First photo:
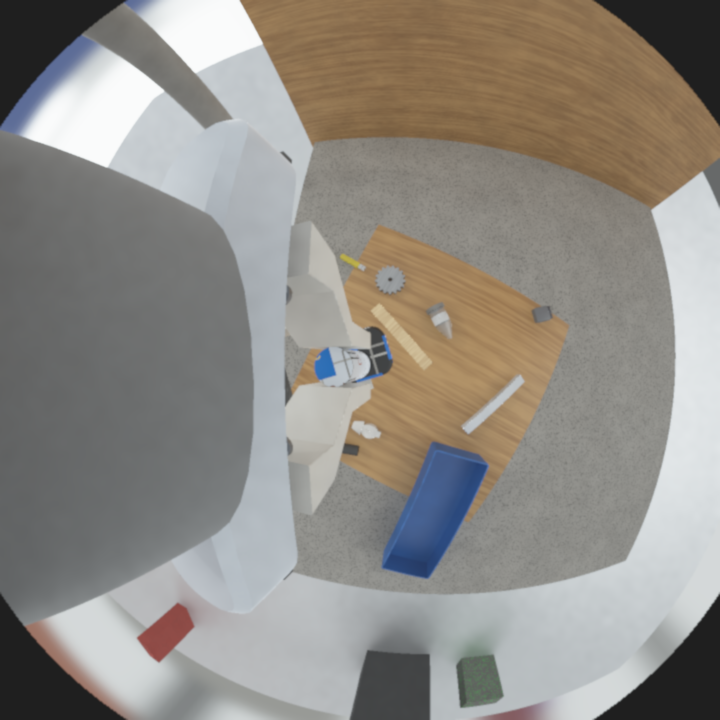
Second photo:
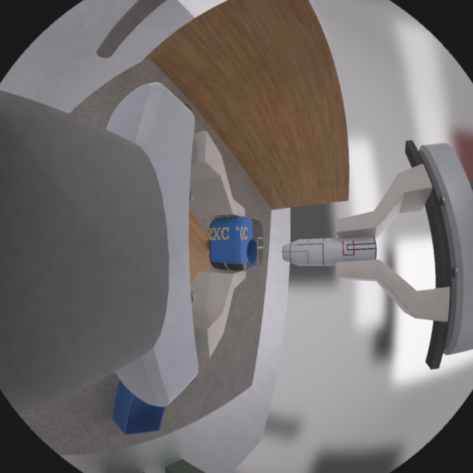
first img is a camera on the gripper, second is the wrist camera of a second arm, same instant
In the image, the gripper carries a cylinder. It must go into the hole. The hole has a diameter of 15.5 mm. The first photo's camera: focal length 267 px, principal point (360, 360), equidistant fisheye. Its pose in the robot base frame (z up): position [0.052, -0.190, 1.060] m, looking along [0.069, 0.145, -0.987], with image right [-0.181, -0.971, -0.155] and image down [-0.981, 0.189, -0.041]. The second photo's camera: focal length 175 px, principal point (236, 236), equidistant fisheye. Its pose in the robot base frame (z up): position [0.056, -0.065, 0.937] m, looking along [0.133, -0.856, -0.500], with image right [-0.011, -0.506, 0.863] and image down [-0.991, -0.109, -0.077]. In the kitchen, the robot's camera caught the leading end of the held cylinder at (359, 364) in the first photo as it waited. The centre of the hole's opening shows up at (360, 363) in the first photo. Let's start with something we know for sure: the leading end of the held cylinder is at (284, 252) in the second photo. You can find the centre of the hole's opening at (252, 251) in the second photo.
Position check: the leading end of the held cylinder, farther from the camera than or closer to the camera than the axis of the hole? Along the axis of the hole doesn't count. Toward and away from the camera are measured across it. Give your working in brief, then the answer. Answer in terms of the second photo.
Tip at (284, 252), hole at (252, 251)
Gap along the axis ≈ 20.4 mm
Pushed straight in, it lands at (253, 252)
Its miss has a component of 1.4 px farther from the camera
Scale that way ≈ 0.66 px/mm
Offset = 1.4 / 0.66 = 2.1 mm
=> Farther
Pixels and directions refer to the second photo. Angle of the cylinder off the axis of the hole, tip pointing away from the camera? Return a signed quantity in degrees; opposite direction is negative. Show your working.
If it were straight, the cylinder would be seen about 75° from end-on
It's seen about 73° from end-on
Its back end leans 75 - 73 = 2° closer to the camera, so its tip points farther from the camera
=> 2
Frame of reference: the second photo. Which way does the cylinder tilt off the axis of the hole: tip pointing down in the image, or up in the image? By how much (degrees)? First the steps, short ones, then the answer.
Tip at (284, 252)
50 mm back along its center line: (369, 250)
If it were straight, that would be at (368, 252)
The difference has a component of 2.3 px up in the image
At about 1.85 px/mm, that's 2.3 / 1.85 = 1.2 mm
Its back end leans asin(1.2 / 50) = 1° that way, so its tip points down in the image
=> Down, 1 deg
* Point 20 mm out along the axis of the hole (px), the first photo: (355, 364)
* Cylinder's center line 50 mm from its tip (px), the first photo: (335, 366)
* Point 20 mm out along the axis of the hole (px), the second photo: (283, 251)
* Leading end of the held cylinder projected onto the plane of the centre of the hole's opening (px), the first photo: (363, 363)
